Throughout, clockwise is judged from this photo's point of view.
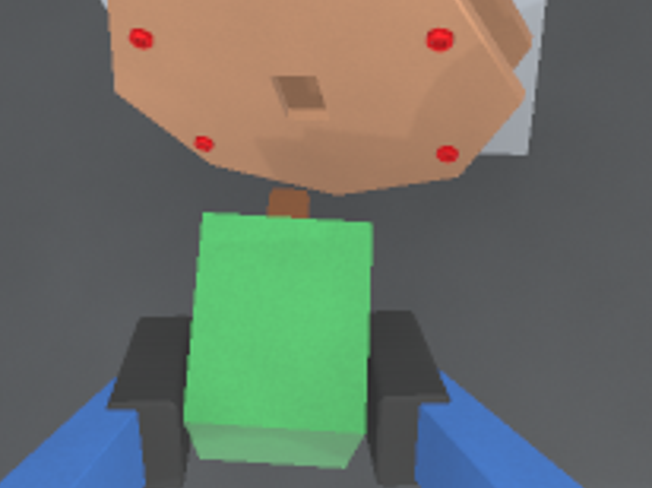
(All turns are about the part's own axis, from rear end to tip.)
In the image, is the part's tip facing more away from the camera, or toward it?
Away
